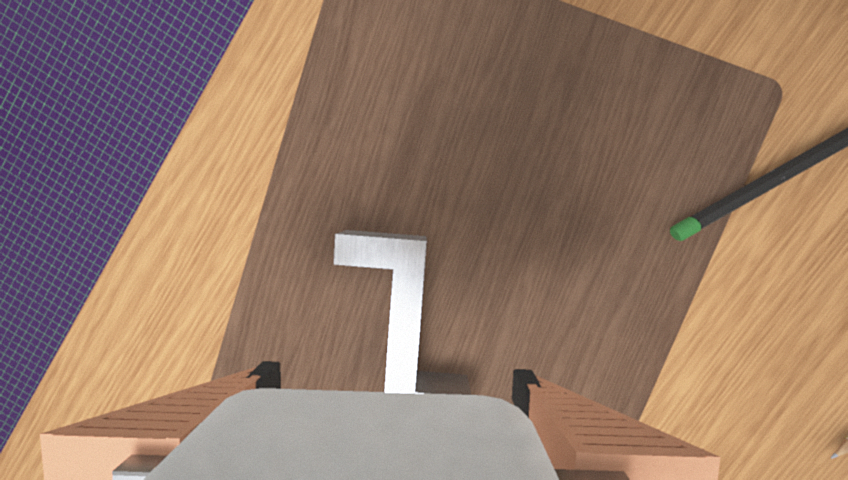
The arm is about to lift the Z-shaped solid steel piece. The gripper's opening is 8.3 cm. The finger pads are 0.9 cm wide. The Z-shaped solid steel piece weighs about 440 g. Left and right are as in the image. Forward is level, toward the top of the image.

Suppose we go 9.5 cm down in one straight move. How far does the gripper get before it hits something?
About 7.9 cm
